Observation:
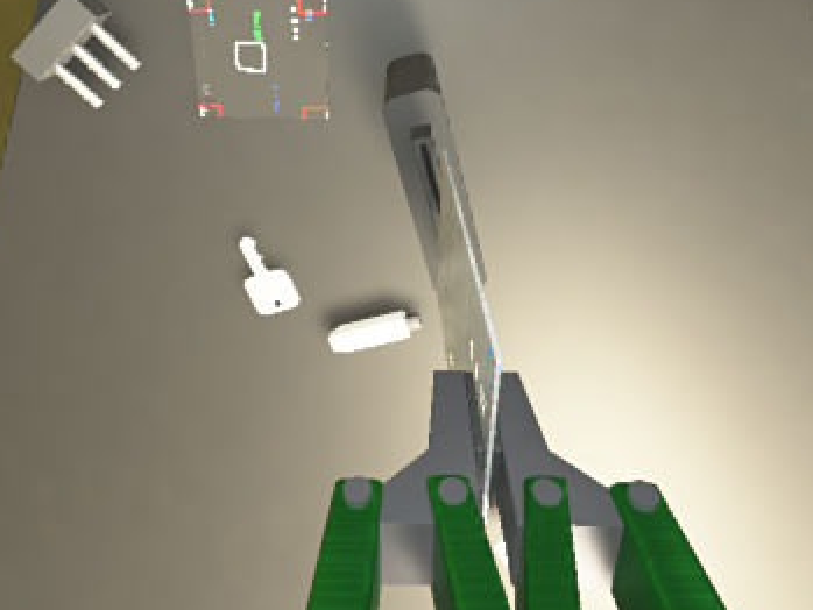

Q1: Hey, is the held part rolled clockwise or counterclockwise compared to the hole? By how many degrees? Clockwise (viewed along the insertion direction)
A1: Clockwise, 15 degrees
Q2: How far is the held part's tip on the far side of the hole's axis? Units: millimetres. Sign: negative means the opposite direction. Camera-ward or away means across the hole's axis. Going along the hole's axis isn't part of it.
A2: -0.2
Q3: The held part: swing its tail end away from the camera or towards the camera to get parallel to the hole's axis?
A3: Towards
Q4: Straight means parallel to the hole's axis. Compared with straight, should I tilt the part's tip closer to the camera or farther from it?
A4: Farther from the camera.
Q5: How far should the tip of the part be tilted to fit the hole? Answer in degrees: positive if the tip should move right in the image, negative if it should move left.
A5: +2°
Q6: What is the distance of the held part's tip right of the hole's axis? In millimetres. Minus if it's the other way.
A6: -1.2
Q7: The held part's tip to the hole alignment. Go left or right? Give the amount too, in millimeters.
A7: Right, 1.2 mm
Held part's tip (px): (440, 226)
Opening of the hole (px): (443, 222)
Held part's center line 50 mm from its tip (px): (461, 336)
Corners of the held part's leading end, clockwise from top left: (441, 152), (444, 152), (439, 291), (436, 292)
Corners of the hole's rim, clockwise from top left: (421, 148), (426, 147), (464, 289), (459, 290)
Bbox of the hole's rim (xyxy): [421, 147, 464, 290]
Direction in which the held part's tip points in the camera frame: [-0.02, -0.41, 0.91]
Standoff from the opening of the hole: 2.3 mm
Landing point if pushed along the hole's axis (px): (440, 222)
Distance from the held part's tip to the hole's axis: 1.2 mm
